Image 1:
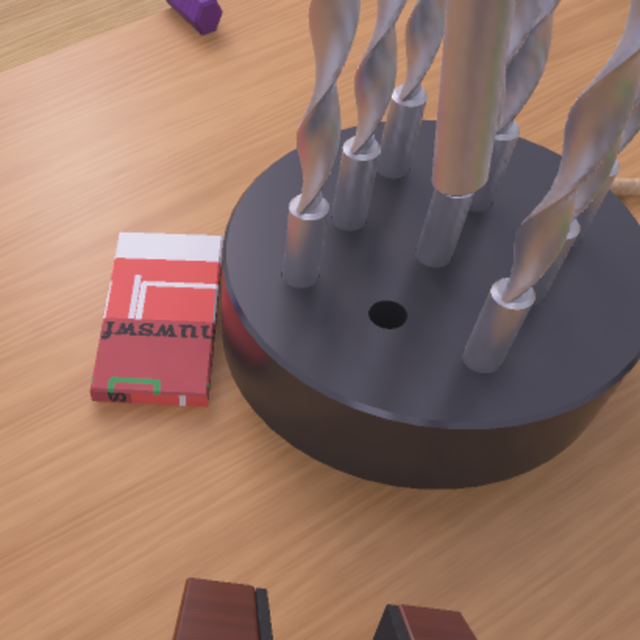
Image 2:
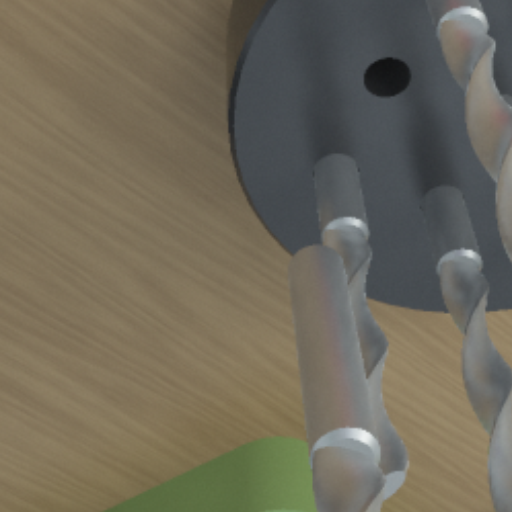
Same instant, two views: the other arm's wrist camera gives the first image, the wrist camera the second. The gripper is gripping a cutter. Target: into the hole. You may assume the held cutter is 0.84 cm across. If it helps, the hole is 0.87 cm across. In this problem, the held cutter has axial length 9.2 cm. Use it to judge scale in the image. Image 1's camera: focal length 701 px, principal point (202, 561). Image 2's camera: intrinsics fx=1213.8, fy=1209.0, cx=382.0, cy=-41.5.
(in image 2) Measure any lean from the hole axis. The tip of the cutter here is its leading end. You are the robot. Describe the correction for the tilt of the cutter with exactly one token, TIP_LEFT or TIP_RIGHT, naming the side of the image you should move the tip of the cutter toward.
TIP_RIGHT
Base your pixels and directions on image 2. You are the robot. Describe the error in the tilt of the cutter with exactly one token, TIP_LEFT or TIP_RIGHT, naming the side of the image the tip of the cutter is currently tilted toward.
TIP_LEFT
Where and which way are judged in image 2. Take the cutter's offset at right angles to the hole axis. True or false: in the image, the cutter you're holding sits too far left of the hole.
True
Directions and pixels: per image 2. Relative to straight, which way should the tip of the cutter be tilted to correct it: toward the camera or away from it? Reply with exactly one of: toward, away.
toward
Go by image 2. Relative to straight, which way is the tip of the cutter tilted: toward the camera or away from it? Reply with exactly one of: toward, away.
away
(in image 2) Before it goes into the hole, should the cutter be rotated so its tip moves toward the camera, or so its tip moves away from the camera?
It should be rotated so its tip moves toward the camera.
